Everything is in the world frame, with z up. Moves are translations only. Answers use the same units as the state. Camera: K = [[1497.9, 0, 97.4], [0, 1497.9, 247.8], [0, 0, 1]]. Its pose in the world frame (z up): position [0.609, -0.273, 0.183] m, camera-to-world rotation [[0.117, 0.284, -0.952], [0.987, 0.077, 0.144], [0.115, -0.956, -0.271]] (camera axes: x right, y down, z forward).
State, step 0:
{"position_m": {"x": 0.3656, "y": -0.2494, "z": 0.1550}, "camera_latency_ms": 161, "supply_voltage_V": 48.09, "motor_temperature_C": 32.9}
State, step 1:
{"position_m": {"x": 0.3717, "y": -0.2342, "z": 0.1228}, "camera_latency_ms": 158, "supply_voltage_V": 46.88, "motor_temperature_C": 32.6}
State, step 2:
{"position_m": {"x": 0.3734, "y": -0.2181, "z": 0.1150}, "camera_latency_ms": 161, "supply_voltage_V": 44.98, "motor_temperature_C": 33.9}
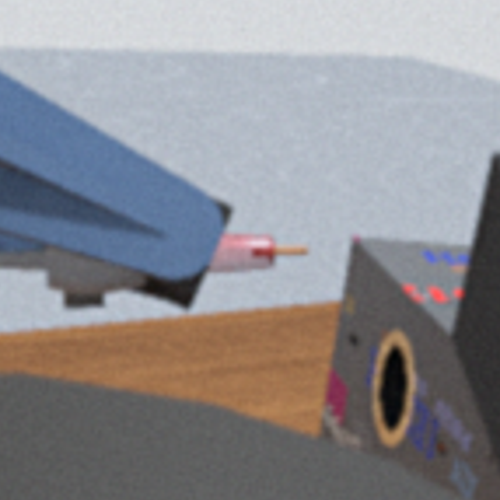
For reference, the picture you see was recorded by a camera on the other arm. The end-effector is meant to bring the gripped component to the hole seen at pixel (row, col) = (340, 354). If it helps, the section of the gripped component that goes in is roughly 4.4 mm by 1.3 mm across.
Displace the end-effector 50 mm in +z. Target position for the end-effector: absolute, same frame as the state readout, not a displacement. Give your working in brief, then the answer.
Now at {"x": 0.3734, "y": -0.2181, "z": 0.1150}
Move by {"x": 0.0000, "y": 0.0000, "z": 0.0500}
x: 0.3734 + 0.0000 = 0.3734
y: -0.2181 + 0.0000 = -0.2181
z: 0.1150 + 0.0500 = 0.1650
Answer: {"x": 0.3734, "y": -0.2181, "z": 0.1650}
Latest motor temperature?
33.9 C
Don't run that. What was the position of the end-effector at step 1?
{"x": 0.3717, "y": -0.2342, "z": 0.1228}
